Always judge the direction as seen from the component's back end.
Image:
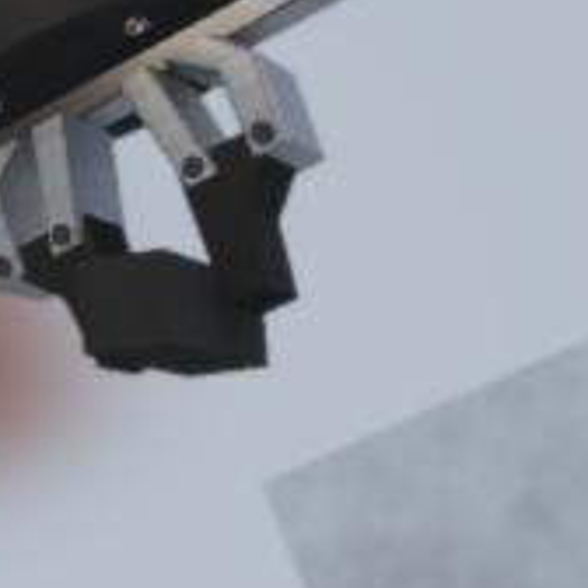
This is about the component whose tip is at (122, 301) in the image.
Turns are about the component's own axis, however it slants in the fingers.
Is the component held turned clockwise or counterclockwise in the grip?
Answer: counterclockwise

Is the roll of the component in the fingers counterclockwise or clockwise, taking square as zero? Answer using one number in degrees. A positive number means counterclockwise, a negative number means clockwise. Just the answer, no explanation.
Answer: +17
